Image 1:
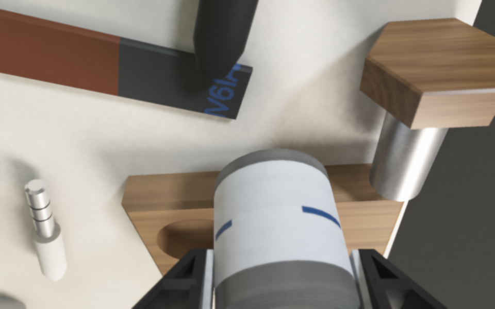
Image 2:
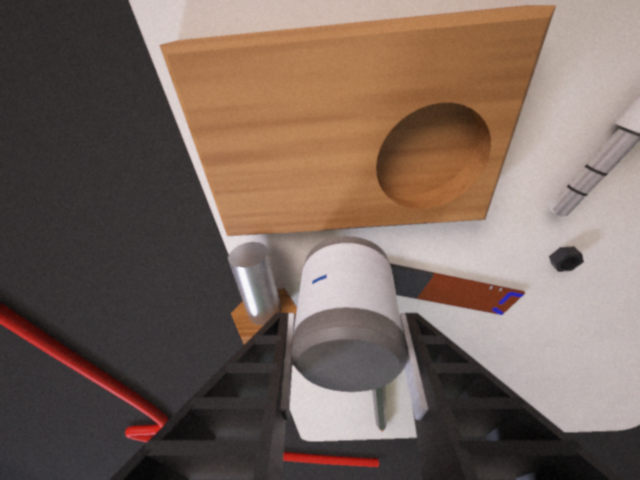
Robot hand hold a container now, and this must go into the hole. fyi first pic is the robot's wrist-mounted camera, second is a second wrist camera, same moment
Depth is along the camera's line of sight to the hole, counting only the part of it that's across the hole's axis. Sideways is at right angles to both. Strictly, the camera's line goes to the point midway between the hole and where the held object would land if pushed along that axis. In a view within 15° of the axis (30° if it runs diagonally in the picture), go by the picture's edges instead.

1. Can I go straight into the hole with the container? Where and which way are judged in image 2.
Not yet. Tilt the container's tail end 3° to the right, pivoting on its leading end. Move the container 35 mm to the right and 28 mm toward the viewer. Then push it straight in.
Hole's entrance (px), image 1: [201, 243]
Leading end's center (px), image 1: [270, 181]
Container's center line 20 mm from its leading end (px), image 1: [278, 248]
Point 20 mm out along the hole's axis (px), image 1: [196, 300]
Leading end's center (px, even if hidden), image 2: [346, 266]
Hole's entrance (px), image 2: [432, 162]
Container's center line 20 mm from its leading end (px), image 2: [347, 311]
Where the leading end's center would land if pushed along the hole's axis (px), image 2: [346, 261]
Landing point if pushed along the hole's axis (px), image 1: [270, 174]
